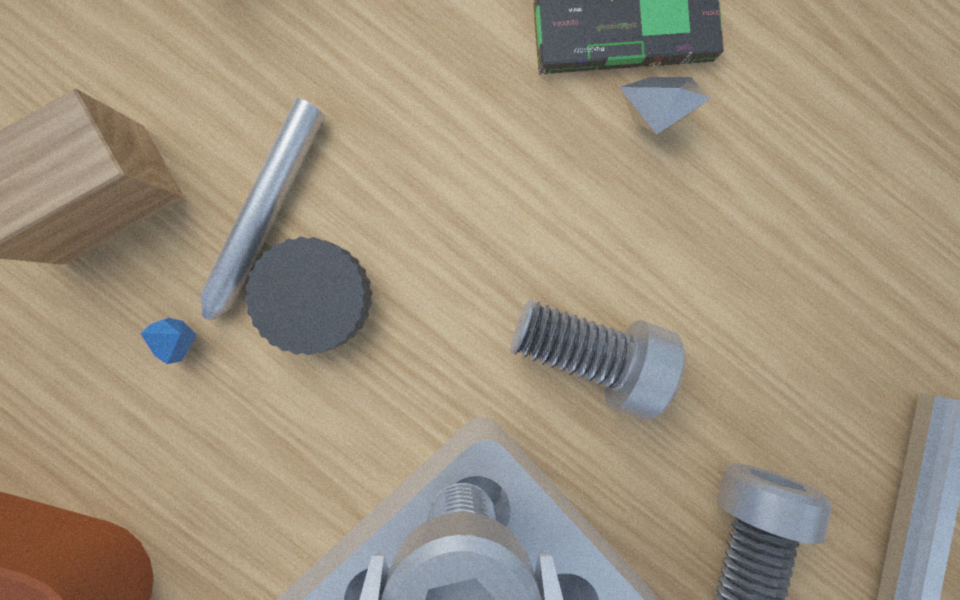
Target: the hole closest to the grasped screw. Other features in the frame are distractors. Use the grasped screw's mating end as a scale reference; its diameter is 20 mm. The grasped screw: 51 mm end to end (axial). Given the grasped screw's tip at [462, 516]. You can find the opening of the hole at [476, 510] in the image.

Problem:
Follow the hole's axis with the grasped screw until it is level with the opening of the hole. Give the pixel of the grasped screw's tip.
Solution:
[462, 506]

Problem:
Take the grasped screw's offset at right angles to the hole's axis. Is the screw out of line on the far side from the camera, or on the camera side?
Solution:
On the camera side, 1.2 mm.

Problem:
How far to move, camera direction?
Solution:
1.2 mm away from the camera.

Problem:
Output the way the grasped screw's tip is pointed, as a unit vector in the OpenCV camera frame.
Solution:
[-0.01, 0.04, 1.00]

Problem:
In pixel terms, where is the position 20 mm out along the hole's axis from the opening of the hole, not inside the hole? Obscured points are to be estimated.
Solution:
[478, 543]

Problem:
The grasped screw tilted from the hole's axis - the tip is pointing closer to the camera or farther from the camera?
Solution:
Farther

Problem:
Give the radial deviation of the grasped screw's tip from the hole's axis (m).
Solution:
0.0043 m
